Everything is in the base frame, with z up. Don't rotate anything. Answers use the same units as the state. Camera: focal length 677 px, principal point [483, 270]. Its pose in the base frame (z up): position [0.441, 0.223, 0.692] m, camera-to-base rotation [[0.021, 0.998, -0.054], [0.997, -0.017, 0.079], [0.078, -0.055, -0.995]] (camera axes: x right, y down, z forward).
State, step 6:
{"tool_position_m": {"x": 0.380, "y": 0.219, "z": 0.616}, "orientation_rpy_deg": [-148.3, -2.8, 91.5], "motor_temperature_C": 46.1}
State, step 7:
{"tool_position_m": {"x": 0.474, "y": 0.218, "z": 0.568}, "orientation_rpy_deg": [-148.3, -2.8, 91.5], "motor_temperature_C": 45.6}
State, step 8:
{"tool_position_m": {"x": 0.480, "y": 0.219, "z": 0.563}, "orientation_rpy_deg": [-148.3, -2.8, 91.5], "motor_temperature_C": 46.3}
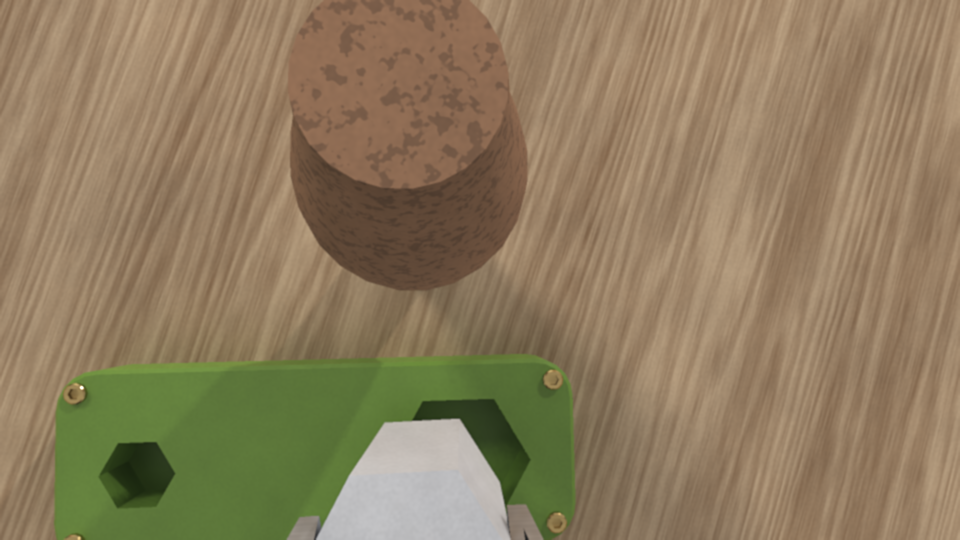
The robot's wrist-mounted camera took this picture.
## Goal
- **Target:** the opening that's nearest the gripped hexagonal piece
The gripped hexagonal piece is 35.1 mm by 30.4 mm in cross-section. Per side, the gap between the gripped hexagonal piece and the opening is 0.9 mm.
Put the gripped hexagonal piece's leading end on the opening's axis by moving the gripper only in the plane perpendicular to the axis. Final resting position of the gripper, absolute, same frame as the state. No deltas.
{"x": 0.478, "y": 0.228, "z": 0.563}
